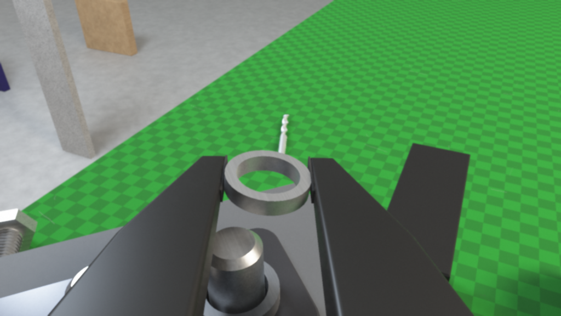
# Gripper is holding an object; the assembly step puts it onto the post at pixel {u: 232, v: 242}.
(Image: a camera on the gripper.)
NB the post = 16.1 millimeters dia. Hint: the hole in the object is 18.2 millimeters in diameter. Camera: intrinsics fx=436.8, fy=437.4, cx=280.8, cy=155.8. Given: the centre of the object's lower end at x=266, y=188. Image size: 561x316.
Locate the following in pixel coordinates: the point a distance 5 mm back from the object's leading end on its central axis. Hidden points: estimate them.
x=268, y=174
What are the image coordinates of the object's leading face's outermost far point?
x=263, y=164
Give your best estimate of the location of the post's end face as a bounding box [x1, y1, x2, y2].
[209, 226, 255, 259]
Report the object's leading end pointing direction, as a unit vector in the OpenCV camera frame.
[-0.12, 0.84, 0.54]
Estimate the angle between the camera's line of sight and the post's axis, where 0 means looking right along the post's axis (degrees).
46 deg
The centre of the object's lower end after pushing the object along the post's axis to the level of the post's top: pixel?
x=267, y=201
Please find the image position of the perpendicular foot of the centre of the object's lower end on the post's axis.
x=230, y=228
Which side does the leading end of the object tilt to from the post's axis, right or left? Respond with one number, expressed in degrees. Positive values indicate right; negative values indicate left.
-7
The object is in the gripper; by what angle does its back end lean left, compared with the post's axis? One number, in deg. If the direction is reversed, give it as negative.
-7
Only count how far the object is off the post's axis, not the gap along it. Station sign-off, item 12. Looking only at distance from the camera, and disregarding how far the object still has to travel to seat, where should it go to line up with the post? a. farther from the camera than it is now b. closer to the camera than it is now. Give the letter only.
b
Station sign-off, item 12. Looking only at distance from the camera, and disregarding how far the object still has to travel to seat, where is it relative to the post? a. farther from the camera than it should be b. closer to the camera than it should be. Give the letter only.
a
